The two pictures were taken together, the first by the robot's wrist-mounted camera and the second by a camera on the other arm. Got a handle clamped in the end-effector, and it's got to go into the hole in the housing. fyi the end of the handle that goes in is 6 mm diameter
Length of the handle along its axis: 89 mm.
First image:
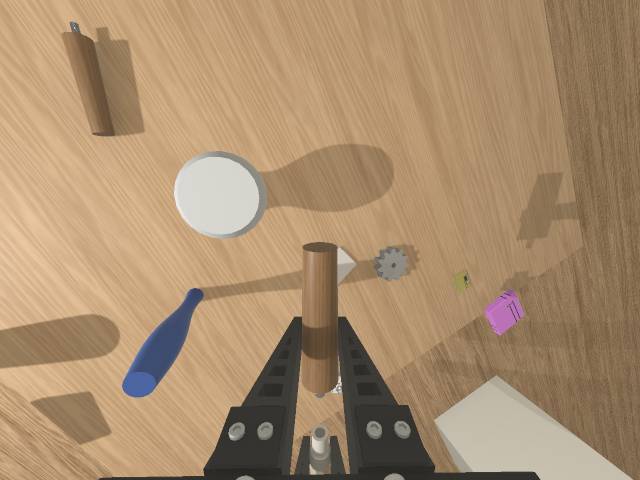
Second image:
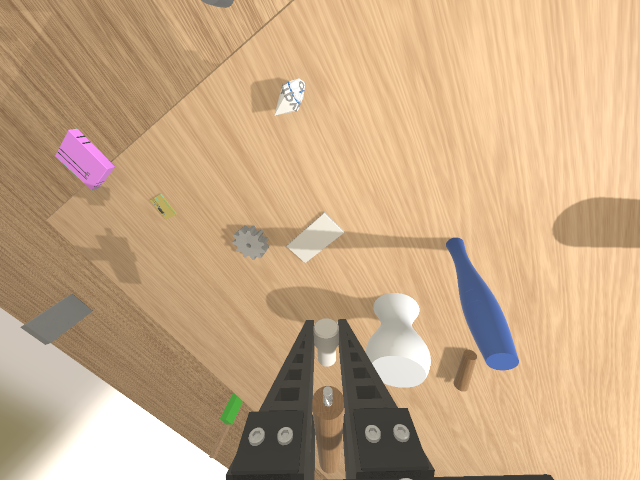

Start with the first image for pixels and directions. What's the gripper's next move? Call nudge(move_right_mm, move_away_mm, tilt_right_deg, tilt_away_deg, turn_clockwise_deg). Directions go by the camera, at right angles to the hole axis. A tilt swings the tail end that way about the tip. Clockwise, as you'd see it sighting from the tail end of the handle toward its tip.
nudge(0.0, 0.0, 0, 0, 0)
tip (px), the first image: (320, 394)
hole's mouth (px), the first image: (320, 432)
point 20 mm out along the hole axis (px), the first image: (320, 407)
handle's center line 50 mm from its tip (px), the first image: (319, 318)
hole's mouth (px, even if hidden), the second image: (326, 358)
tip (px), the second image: (327, 390)
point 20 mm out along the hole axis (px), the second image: (327, 380)
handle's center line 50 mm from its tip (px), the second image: (328, 433)
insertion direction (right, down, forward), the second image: [-0.02, -0.88, -0.47]
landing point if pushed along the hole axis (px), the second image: (326, 358)
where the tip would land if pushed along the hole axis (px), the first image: (320, 432)
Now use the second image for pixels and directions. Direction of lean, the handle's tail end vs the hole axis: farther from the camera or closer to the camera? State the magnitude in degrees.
0.0°
